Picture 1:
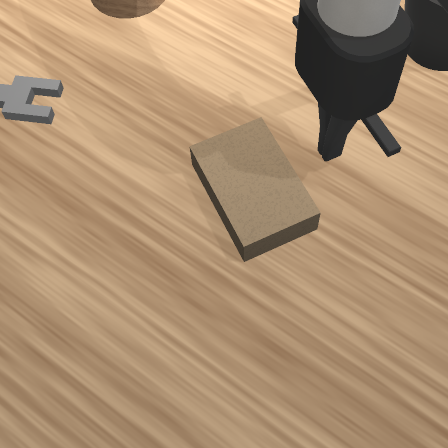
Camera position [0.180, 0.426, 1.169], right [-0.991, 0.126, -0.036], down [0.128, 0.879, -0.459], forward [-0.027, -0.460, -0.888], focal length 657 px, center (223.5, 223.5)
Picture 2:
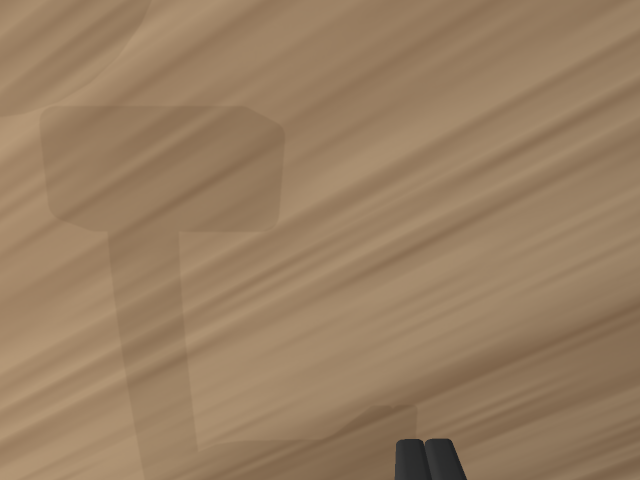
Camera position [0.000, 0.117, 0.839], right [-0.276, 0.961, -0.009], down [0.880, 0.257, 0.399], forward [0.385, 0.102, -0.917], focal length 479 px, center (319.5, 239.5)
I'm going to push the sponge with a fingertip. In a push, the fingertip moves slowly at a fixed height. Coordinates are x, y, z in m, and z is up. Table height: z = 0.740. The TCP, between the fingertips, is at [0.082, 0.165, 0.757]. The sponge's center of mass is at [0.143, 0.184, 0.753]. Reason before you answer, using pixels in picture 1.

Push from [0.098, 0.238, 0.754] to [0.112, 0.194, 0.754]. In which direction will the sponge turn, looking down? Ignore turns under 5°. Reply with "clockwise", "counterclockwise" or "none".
Center of mass: [252, 187]
Path: [328, 244] to [296, 193]
Looking along the push, its line passes 0.026 m right of the center of mass.
Pushing on the right turns it counterclockwise.
Answer: counterclockwise
